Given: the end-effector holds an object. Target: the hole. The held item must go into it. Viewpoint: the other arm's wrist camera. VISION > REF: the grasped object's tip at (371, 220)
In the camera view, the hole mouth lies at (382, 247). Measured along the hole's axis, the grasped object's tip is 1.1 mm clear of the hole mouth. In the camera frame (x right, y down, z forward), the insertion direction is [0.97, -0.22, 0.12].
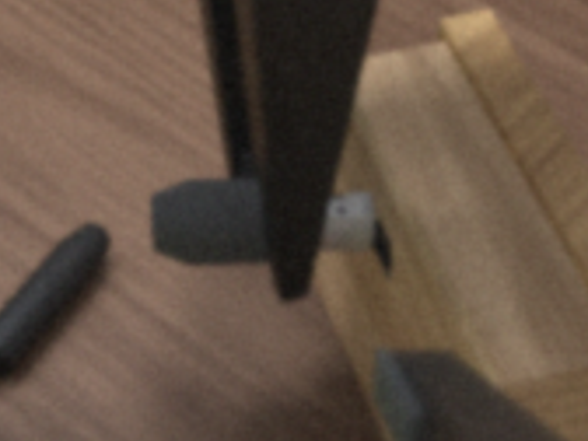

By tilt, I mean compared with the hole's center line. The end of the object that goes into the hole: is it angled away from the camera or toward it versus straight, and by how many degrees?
Toward the camera, 8°
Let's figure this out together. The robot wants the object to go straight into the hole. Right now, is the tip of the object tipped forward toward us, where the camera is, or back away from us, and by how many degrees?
Forward toward us, 8 degrees.
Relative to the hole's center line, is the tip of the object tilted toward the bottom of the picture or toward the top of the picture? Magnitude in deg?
Down, 12 degrees
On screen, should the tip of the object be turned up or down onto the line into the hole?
up
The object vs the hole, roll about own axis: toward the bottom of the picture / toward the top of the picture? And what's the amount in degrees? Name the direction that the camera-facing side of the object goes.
Can't tell exactly from this view: probably between 10 degrees up and 26 degrees down. A closer look or another angle would help.
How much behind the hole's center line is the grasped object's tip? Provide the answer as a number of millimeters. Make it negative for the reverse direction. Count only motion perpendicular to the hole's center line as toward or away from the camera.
0
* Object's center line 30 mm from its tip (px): (195, 222)
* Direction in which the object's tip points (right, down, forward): [1.00, -0.01, -0.02]
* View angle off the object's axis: 82 degrees
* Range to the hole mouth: 30.4 cm
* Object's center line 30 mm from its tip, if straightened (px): (202, 257)
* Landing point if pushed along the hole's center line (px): (377, 218)
